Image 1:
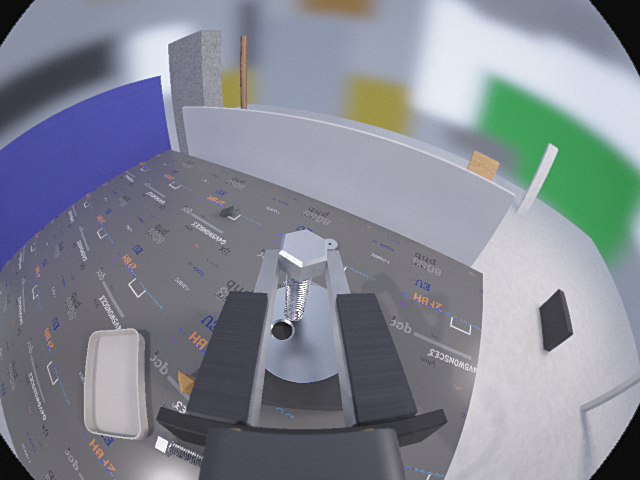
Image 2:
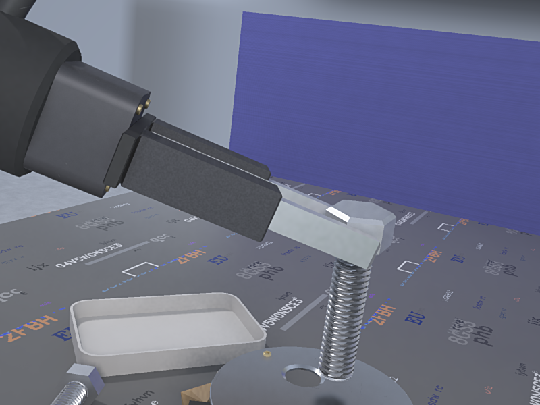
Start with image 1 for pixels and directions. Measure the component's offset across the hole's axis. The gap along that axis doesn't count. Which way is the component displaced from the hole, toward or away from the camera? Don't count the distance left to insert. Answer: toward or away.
away
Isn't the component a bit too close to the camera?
No
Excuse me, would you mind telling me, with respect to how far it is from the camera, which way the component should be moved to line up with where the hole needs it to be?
Nearer the camera
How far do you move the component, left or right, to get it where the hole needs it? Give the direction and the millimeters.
11.8 mm left
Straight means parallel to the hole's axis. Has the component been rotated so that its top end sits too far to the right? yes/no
yes
